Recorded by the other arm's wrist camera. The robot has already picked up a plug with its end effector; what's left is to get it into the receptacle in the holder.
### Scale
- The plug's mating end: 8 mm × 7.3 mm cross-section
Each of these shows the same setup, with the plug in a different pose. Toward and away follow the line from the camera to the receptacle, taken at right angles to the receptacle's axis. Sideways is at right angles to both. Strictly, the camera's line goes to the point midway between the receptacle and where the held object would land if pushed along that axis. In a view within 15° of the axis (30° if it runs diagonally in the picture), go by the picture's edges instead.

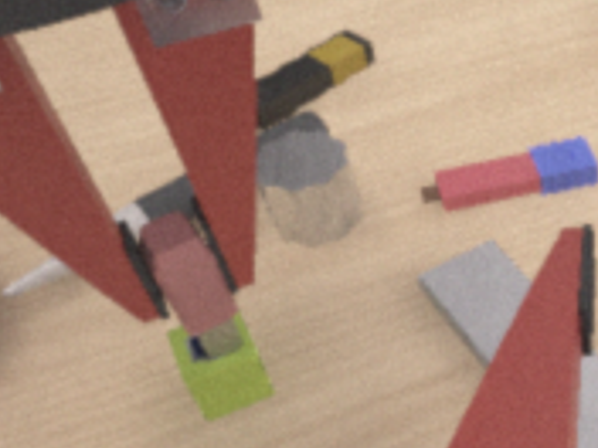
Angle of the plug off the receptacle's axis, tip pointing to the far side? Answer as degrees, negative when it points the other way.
4
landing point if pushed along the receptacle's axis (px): [222, 342]
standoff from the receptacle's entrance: 0 mm

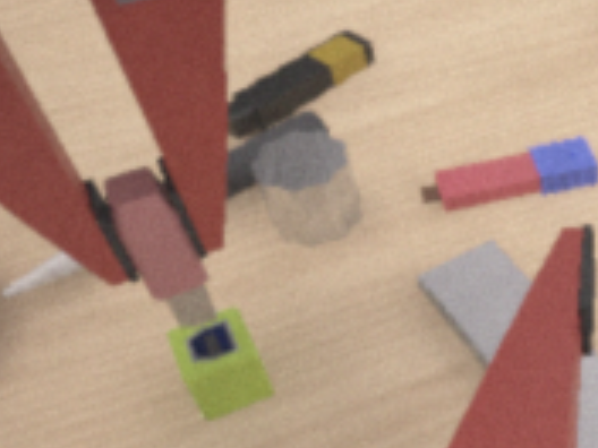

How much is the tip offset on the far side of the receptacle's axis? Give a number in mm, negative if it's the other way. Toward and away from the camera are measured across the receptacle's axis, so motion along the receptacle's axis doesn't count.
0

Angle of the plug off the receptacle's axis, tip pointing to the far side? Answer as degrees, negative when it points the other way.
0
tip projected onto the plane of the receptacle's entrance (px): [211, 342]
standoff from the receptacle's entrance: 10 mm

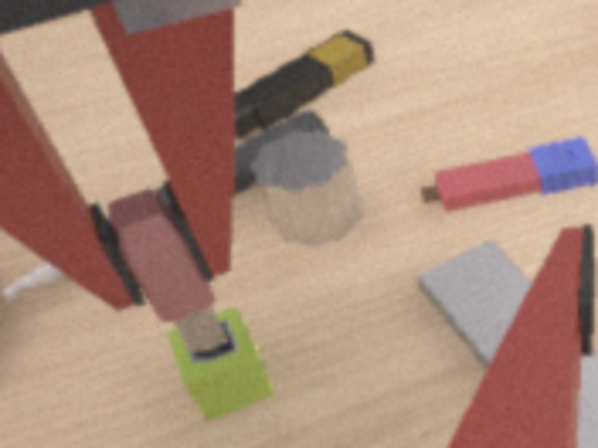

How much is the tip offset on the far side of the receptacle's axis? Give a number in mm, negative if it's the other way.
-5

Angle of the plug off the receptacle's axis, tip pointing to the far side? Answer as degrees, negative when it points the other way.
-3
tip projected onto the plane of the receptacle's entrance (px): [216, 358]
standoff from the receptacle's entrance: 7 mm

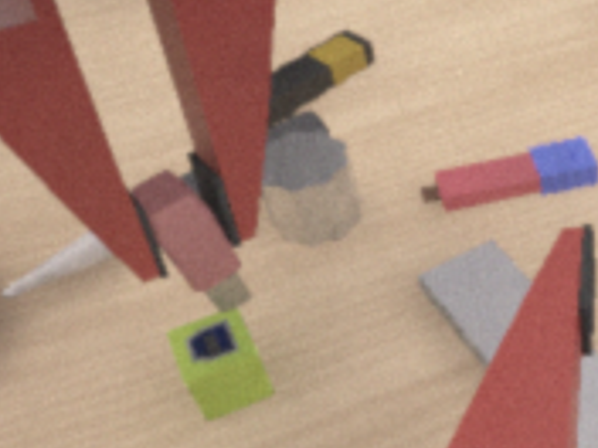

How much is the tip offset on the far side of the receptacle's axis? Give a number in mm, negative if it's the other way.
4

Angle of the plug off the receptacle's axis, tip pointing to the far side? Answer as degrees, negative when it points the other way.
6
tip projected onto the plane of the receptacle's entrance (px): [238, 315]
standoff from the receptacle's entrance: 7 mm

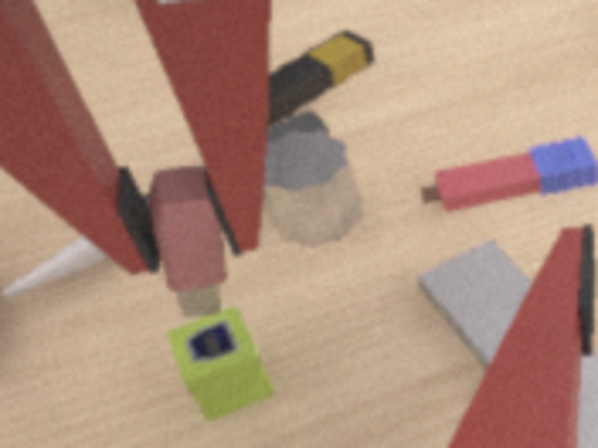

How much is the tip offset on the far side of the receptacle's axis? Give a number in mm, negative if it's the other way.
0

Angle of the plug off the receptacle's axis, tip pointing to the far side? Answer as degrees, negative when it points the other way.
10
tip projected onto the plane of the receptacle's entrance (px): [216, 338]
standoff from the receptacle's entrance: 12 mm

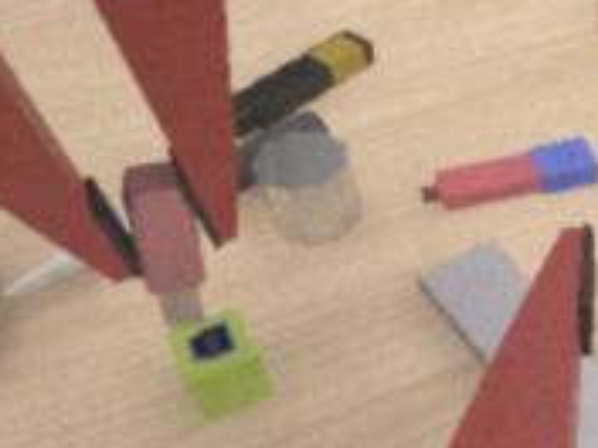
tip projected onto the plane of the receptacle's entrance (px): [200, 346]
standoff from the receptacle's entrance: 11 mm

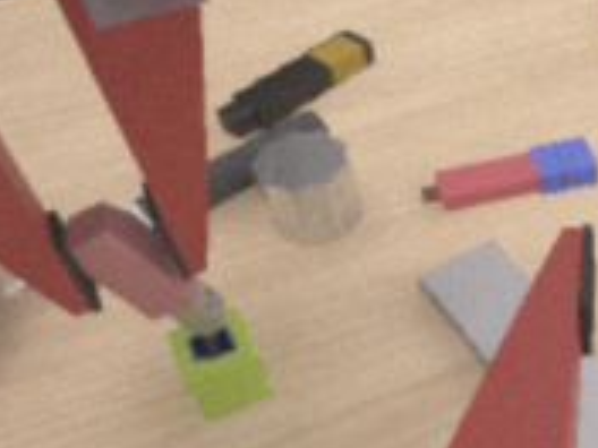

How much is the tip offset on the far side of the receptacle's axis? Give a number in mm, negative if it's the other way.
1
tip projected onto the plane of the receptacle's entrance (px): [219, 336]
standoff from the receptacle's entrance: 6 mm

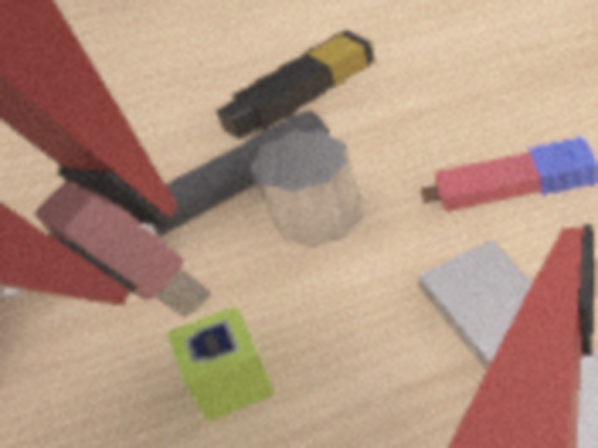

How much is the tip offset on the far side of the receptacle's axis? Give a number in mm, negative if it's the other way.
2

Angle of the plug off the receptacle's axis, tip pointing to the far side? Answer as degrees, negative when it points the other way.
3
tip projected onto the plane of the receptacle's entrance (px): [208, 337]
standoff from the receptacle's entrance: 13 mm
